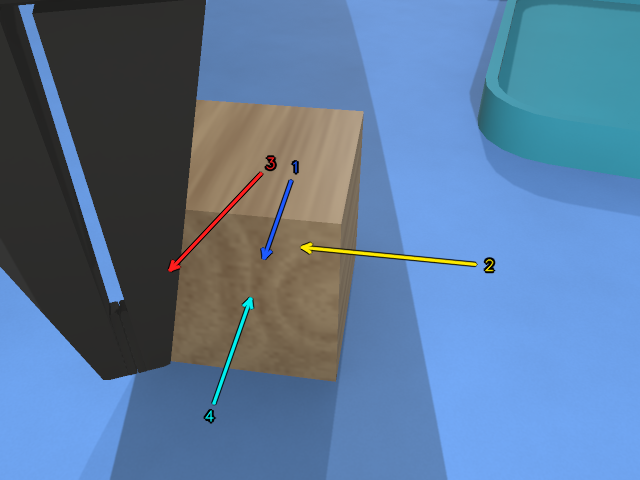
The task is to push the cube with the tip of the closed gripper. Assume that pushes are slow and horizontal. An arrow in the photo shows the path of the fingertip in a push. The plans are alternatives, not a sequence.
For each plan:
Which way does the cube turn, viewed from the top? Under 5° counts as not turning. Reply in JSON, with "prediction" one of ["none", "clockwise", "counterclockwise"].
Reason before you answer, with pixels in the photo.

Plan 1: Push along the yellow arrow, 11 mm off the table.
Center of mass: (255, 234)
Path: (475, 264) to (302, 247)
Looking along the push, its line passes 18 mm right of the center of mass.
Pushing on the right turns it counterclockwise.
Answer: {"prediction": "counterclockwise"}

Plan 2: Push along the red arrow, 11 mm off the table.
Center of mass: (255, 234)
Path: (261, 173) to (170, 269)
Looking along the push, its line passes 30 mm right of the center of mass.
Pushing on the right turns it counterclockwise.
Answer: {"prediction": "counterclockwise"}
